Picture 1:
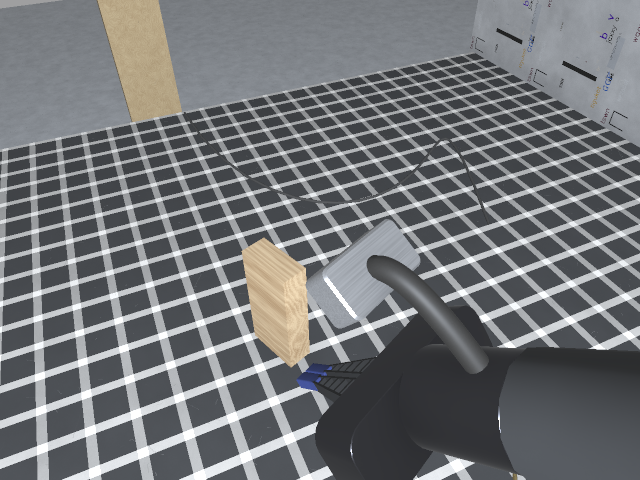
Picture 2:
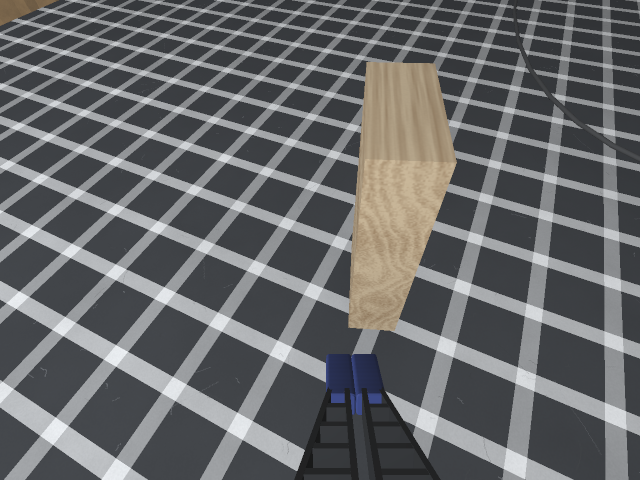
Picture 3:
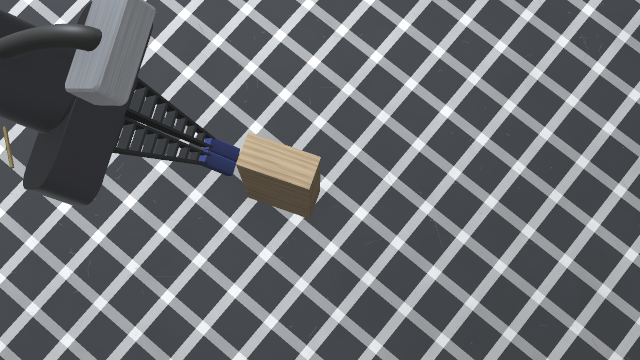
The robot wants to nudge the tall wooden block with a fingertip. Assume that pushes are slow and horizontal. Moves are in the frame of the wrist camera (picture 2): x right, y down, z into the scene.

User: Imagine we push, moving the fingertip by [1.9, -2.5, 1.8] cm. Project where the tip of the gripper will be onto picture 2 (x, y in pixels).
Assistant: [386, 300]

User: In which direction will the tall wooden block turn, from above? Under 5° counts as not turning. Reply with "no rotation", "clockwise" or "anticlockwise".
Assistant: anticlockwise
